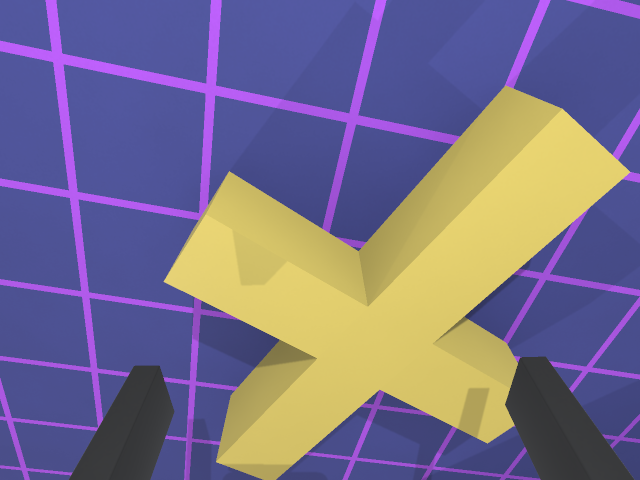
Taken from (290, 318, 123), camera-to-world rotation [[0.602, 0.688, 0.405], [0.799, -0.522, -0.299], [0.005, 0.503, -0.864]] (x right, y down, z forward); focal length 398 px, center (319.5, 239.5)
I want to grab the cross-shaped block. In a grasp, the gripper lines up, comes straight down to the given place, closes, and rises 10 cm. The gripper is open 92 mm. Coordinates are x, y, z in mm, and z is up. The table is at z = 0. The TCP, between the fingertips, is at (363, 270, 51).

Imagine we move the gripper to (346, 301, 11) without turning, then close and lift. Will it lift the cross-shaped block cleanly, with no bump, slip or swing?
No

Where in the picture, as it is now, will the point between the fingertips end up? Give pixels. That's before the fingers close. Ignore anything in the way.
(380, 210)
